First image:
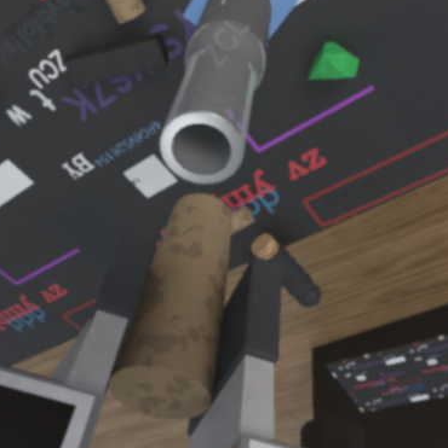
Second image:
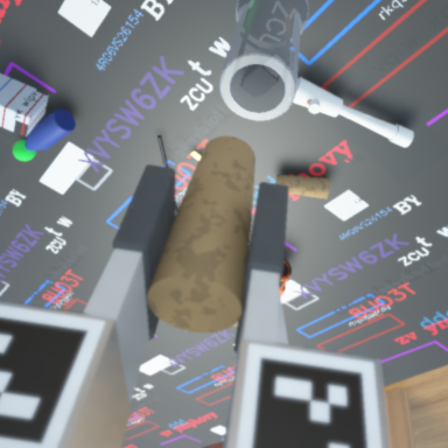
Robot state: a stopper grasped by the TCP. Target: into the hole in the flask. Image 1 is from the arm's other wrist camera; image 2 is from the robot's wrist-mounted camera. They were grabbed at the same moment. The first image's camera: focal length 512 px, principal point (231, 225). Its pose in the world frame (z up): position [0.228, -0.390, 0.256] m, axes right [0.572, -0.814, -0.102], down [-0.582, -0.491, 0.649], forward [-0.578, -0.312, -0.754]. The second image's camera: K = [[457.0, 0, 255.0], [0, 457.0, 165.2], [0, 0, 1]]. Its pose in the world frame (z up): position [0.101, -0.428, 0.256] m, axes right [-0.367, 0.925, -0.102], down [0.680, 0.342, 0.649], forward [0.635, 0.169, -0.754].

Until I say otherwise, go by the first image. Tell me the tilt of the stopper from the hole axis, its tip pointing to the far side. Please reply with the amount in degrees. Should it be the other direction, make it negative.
-3
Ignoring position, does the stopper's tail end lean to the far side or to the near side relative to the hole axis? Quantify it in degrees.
Far side, 3°
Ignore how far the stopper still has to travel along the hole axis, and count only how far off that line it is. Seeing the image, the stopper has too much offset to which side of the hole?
The right
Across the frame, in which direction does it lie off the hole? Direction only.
right
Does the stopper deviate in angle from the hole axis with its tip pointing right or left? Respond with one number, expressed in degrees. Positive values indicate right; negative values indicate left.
0
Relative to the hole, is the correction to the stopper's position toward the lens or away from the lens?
Away from the lens
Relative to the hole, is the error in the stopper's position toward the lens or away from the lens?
Toward the lens
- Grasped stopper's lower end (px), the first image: (202, 216)
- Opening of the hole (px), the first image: (201, 150)
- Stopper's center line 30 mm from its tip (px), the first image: (171, 343)
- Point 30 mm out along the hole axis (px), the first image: (178, 232)
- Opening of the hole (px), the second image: (257, 89)
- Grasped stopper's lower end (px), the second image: (228, 157)
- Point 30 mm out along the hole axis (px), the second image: (243, 163)
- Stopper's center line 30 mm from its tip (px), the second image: (204, 262)
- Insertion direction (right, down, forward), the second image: [0.10, -0.65, 0.75]
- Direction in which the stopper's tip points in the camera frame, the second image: [0.09, -0.61, 0.78]
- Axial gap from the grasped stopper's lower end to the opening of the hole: 26.1 mm
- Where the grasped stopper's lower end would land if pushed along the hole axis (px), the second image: (243, 95)
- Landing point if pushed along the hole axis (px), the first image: (218, 147)
